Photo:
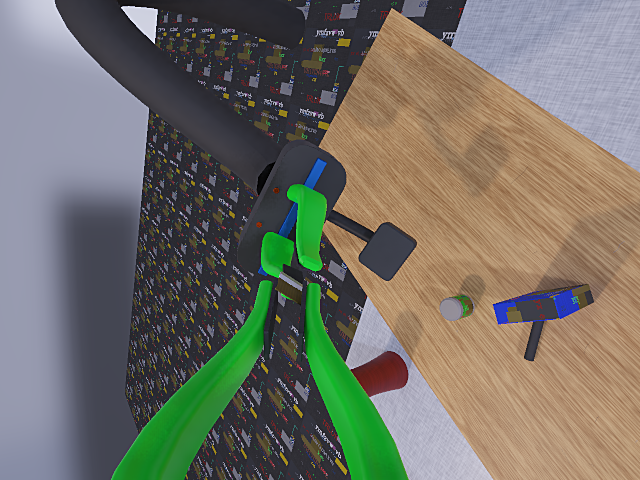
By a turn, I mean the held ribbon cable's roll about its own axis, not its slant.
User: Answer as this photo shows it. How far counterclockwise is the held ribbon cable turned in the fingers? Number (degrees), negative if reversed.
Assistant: -31
